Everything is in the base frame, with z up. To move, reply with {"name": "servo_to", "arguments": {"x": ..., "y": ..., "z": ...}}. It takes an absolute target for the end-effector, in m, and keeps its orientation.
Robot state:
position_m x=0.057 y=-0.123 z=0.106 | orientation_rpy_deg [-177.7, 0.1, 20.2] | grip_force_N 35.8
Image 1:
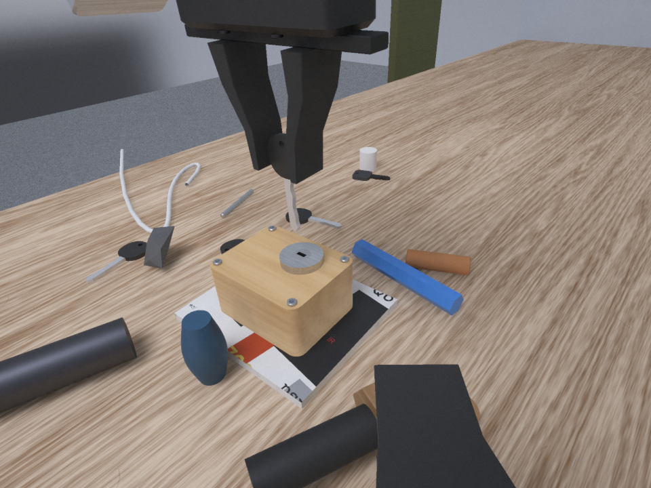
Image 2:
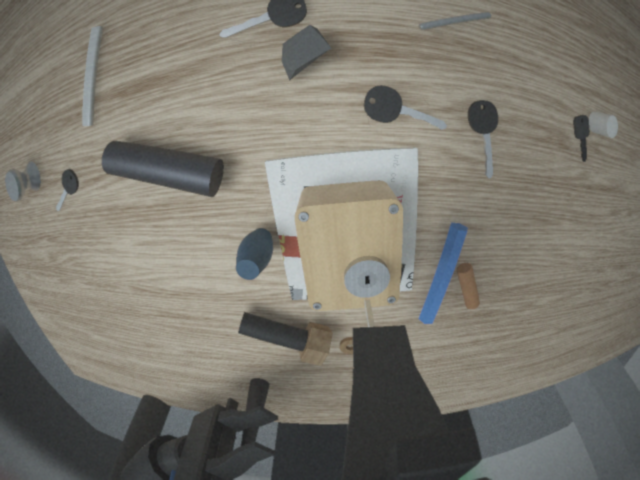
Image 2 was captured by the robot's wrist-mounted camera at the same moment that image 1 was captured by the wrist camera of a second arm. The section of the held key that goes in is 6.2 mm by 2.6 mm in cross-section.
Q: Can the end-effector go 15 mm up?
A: {"name": "servo_to", "arguments": {"x": 0.057, "y": -0.123, "z": 0.121}}
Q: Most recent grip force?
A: 35.8 N
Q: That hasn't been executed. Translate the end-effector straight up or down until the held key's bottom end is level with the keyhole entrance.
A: {"name": "servo_to", "arguments": {"x": 0.057, "y": -0.123, "z": 0.087}}
